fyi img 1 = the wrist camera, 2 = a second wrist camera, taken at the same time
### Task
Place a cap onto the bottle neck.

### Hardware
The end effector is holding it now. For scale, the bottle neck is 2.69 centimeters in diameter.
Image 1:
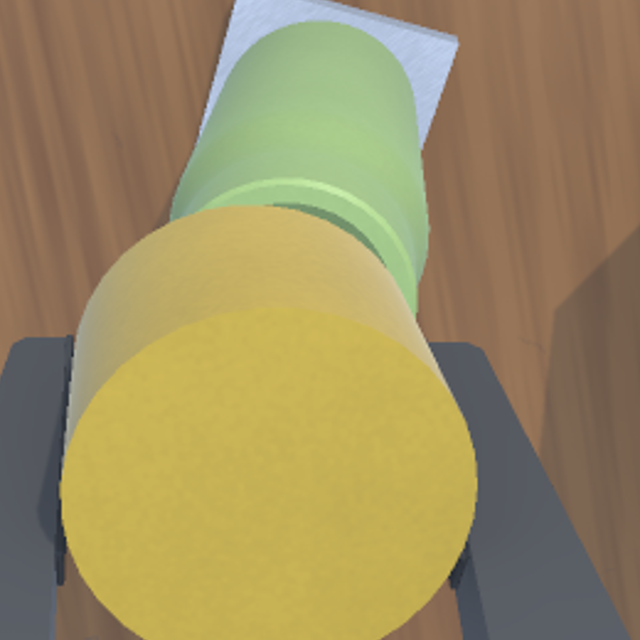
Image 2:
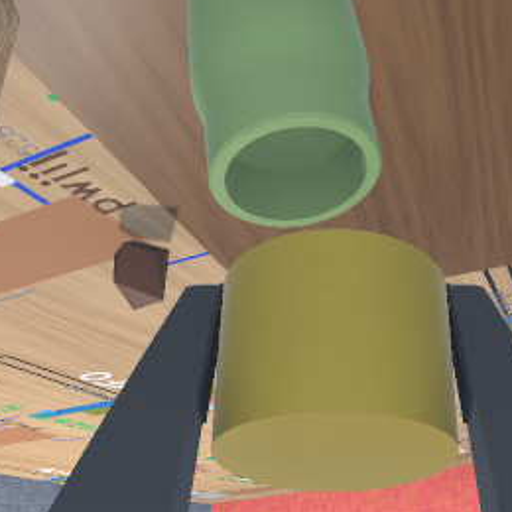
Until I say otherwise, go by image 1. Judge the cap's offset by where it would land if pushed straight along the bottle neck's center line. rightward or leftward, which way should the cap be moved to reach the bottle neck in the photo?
rightward
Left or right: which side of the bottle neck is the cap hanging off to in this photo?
left
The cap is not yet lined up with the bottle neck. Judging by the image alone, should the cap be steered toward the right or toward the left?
Toward the right
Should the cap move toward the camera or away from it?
away
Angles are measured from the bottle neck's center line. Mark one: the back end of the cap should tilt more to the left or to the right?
left
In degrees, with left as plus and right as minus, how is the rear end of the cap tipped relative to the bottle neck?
-9°
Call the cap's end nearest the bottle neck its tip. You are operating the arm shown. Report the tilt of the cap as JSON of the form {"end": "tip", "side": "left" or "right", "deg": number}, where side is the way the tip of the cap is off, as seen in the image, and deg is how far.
{"end": "tip", "side": "left", "deg": 9}
